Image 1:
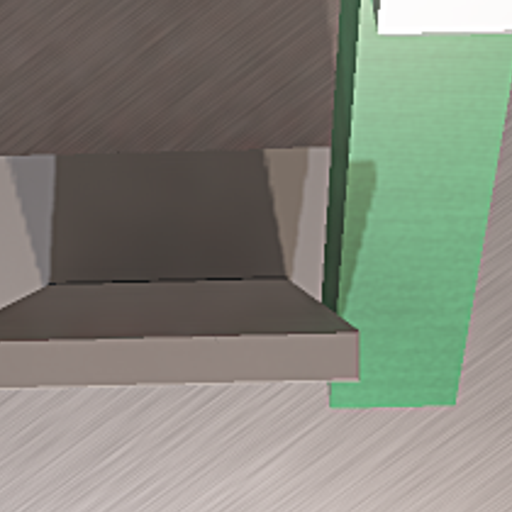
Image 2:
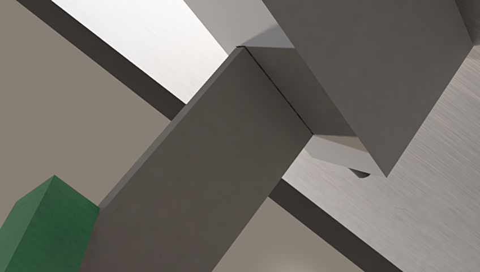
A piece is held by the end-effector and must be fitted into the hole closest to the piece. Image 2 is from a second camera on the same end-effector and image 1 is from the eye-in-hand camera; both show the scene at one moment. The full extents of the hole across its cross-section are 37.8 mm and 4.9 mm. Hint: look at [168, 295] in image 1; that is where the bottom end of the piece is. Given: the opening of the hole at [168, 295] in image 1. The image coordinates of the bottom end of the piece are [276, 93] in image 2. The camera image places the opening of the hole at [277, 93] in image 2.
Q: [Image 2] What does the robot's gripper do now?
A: It's lined up and straight, so guide it straight in.
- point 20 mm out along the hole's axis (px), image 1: [165, 303]
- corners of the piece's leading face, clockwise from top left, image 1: [48, 284], [287, 278], [287, 307], [49, 313]
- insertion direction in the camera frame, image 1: [0.02, -0.13, 0.99]
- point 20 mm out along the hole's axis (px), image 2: [236, 143]
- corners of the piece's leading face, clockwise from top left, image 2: [235, 47], [244, 46], [313, 134], [304, 133]
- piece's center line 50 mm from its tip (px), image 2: [168, 228]
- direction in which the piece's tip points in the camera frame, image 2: [0.60, -0.75, 0.26]
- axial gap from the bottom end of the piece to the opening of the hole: 0.2 mm
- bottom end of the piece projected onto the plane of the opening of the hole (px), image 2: [277, 93]
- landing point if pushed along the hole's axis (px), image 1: [168, 295]
